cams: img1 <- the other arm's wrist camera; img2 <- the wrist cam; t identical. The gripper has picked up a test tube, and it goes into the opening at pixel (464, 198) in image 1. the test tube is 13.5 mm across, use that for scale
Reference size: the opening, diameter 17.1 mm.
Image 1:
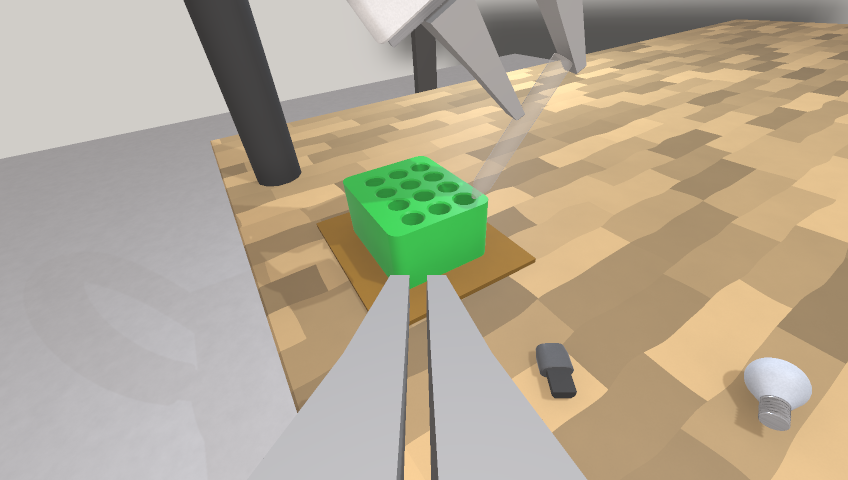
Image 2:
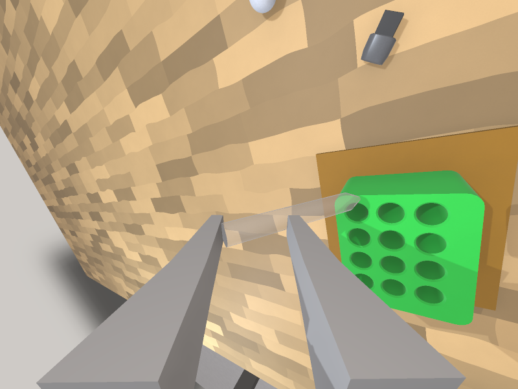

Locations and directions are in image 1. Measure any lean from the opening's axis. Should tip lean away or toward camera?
away

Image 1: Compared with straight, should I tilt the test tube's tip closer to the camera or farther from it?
Farther from the camera.

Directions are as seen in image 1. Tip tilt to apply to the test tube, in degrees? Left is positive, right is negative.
-30°

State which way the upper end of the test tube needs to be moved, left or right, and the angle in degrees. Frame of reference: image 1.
Left, 30 degrees

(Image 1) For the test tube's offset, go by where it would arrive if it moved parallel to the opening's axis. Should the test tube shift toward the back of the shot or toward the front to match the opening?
Toward the back

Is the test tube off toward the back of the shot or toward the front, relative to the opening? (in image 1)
Toward the front

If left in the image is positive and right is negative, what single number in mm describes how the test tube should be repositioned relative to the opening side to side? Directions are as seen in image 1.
+7.1 mm

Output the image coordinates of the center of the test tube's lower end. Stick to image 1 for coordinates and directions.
[473, 197]

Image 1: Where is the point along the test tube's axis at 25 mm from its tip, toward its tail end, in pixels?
[492, 169]

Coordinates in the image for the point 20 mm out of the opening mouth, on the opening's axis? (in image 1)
[464, 176]

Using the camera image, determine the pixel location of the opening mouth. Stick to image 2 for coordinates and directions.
[356, 212]

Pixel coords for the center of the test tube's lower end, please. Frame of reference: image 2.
[358, 198]

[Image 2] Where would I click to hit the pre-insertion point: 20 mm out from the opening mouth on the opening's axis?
[352, 224]

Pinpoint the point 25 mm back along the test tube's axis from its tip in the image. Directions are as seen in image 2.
[333, 205]

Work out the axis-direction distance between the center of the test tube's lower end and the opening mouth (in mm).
10.3

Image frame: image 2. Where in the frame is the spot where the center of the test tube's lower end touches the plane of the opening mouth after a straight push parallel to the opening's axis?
[360, 193]

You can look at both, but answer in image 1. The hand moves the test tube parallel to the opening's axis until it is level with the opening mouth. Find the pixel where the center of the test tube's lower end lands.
[472, 209]
